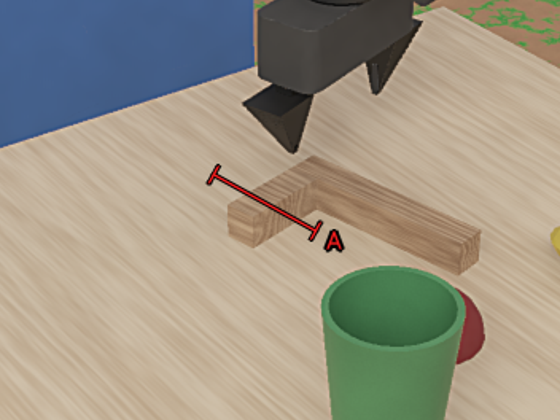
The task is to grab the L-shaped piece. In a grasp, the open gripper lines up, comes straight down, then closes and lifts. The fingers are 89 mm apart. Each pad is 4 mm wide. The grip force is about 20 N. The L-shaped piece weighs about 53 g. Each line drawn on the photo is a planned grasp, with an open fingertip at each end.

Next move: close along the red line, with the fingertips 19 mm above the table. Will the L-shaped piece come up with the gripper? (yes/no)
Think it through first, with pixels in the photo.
Open fingertips: [213, 174] and [315, 231]
Way in: clear.
The fingers overlap it by 4 mm from their tips.
Width at the pads: 20 mm
Once gripped, the pads press on it head-on.
Weight: about 53 g
Center of mass: [349, 211], 51 mm horizontally from the middle of where it's gripped
The pads can hold that.
Answer: yes
